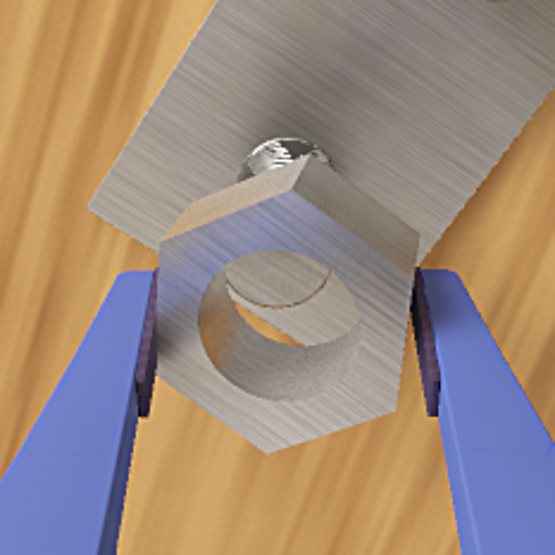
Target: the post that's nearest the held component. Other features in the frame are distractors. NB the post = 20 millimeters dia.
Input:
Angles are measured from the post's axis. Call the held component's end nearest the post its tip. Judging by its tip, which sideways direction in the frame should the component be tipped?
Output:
Left
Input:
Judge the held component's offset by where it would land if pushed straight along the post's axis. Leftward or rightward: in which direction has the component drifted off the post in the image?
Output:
Rightward
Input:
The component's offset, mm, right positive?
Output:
4.0 mm
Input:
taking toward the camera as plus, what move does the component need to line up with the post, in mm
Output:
-5.1 mm
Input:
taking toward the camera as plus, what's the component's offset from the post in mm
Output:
+5.1 mm
